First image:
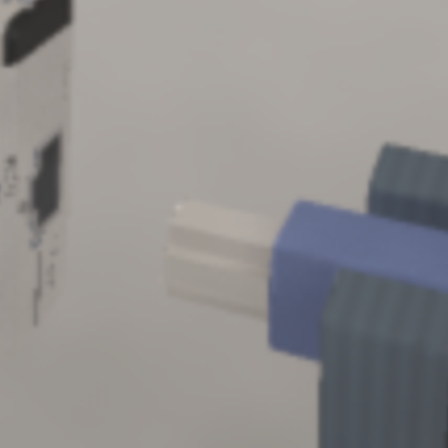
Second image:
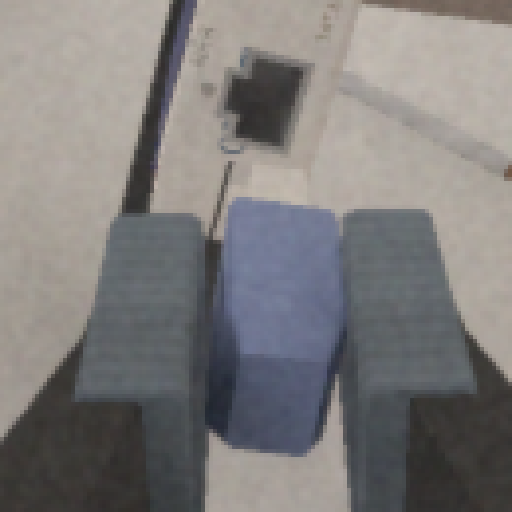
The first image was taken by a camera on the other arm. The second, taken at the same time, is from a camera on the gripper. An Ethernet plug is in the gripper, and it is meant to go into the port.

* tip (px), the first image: (175, 246)
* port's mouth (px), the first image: (48, 180)
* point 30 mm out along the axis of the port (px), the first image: (254, 229)
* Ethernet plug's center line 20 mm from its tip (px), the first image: (318, 281)
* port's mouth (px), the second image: (268, 102)
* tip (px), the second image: (271, 208)
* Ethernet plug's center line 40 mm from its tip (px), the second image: (275, 386)
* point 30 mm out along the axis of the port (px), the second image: (270, 199)
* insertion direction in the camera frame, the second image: [0.00, -0.33, 0.95]
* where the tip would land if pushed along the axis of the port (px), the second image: (270, 148)
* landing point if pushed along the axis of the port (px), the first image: (53, 216)
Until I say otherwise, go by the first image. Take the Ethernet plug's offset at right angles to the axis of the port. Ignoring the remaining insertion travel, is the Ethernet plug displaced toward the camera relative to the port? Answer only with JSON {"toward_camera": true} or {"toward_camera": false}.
{"toward_camera": false}
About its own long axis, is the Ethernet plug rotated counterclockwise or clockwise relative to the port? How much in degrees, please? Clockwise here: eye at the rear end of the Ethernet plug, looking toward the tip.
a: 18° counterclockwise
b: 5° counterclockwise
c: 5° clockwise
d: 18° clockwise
b
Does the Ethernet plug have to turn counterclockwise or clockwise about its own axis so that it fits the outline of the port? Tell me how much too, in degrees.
clockwise, 5°
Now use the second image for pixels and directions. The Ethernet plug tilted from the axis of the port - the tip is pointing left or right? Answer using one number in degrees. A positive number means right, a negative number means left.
0
